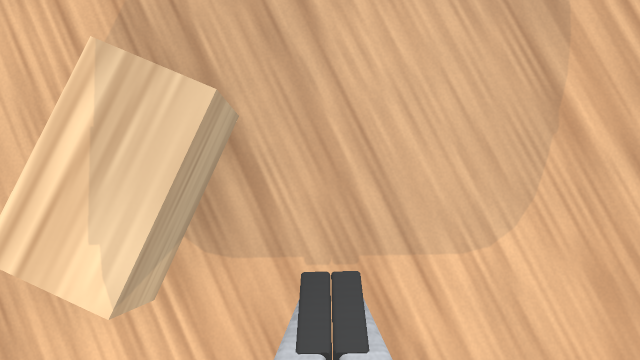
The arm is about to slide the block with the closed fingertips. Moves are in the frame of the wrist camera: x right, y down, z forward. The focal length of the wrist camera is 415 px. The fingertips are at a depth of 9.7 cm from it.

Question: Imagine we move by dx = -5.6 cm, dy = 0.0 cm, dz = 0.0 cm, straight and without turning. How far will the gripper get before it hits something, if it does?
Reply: About 3.5 cm

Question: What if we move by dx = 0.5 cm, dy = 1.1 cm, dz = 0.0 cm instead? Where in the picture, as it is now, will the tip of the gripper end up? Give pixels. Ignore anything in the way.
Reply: (351, 331)
